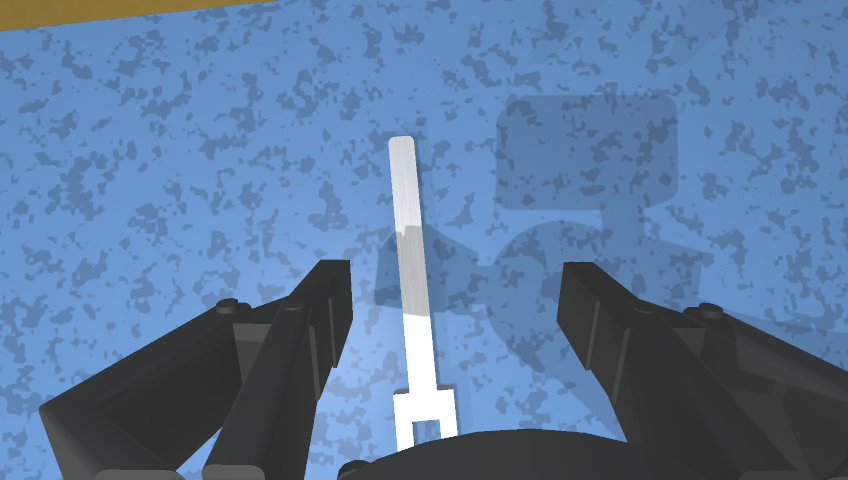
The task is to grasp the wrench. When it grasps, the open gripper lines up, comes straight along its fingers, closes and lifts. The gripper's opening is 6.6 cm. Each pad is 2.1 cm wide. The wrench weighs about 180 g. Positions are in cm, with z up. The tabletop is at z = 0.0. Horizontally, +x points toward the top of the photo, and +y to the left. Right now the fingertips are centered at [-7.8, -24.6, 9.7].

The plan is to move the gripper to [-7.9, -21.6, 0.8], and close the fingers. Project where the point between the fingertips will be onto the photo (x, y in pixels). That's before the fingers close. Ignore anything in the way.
[387, 289]

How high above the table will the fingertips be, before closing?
0.8 cm

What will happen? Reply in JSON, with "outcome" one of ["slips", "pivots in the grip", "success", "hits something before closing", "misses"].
{"outcome": "success"}
